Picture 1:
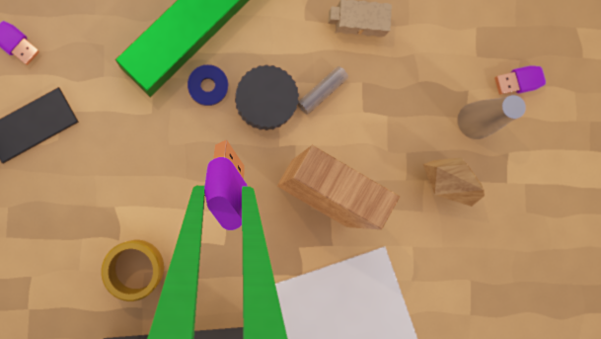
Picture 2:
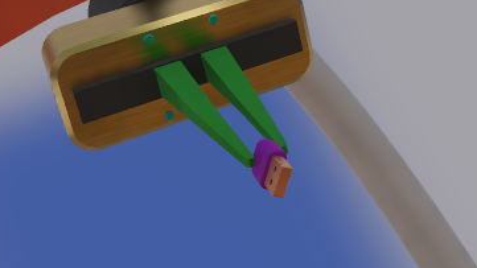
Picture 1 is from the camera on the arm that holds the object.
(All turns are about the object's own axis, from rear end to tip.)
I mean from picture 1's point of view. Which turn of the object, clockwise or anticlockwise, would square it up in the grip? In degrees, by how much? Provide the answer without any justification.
Clockwise, 31.1°
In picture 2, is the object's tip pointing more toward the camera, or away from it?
Toward
